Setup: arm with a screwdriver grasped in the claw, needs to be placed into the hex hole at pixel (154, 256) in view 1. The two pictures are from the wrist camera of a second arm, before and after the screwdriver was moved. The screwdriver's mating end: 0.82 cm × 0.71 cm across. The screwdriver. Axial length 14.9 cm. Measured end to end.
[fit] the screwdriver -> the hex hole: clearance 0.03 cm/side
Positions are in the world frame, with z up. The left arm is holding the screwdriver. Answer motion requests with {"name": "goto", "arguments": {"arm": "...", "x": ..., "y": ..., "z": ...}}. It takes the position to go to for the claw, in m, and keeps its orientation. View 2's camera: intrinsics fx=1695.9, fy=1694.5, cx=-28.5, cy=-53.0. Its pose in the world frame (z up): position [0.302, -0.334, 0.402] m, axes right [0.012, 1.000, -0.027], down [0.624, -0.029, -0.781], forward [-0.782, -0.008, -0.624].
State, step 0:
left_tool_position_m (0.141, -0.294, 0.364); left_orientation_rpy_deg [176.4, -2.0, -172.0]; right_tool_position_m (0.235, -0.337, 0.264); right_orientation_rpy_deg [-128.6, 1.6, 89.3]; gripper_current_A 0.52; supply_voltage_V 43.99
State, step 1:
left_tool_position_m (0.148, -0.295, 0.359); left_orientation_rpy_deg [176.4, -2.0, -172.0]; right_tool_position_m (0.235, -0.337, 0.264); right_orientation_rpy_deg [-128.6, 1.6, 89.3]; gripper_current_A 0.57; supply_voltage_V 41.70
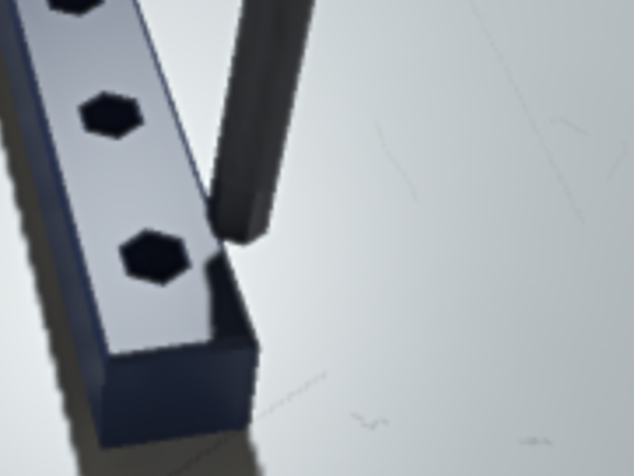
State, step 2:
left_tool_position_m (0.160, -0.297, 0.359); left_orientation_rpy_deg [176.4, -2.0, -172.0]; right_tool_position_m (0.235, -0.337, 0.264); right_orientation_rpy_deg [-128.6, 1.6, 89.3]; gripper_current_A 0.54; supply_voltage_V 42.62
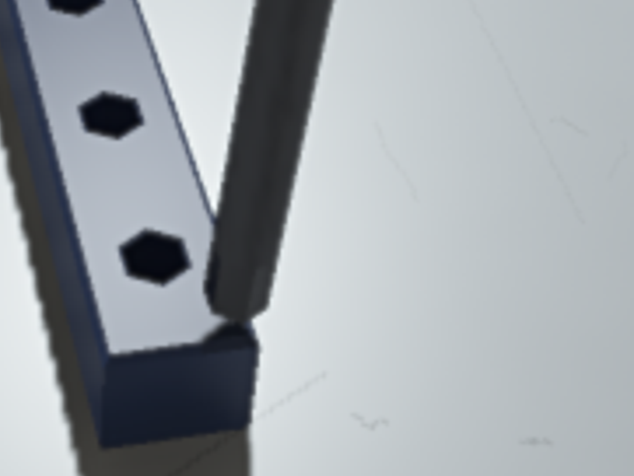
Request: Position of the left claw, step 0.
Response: (0.141, -0.294, 0.364)
